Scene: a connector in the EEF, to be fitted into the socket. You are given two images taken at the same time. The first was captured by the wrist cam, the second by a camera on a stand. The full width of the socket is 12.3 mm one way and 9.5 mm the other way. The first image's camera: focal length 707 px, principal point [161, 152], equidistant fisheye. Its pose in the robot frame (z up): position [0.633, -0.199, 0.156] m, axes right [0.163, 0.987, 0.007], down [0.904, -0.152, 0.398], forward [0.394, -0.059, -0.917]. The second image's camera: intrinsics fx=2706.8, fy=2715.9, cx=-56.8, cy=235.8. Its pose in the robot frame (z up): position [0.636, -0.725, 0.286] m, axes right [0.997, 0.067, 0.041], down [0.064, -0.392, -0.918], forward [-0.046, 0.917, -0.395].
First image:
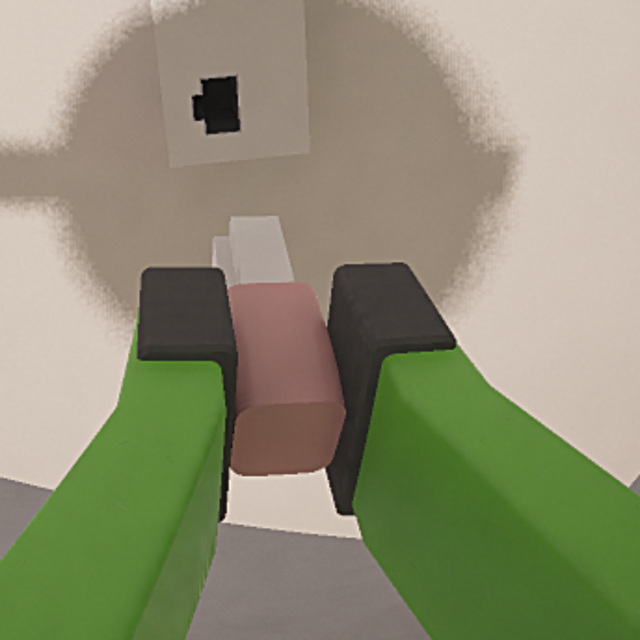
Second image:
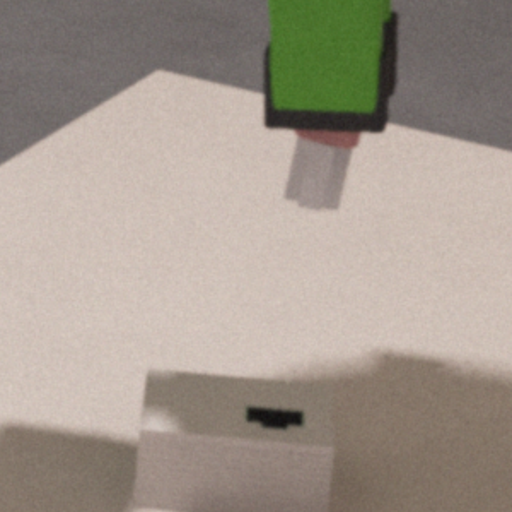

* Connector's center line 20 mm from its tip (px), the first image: [270, 349]
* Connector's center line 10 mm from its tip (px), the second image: [321, 156]
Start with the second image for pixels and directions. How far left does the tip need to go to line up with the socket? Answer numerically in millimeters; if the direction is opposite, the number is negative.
3.2
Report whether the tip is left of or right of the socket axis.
Right
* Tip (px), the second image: [312, 200]
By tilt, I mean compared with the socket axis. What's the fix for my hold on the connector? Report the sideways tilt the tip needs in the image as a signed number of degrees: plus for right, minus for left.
7°
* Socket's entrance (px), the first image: [221, 105]
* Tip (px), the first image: [251, 248]
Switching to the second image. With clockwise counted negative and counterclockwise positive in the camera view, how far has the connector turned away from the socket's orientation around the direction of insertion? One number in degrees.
-6°
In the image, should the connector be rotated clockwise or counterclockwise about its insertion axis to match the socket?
counterclockwise
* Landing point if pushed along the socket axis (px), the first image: [221, 120]
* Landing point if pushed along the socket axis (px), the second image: [289, 418]
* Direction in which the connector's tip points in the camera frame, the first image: [-0.02, -0.50, 0.87]
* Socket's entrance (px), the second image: [275, 416]
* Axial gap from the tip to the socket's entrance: 51.4 mm
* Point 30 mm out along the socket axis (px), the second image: [287, 291]
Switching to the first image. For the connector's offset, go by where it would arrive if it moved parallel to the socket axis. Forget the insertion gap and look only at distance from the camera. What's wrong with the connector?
Too far from the camera.
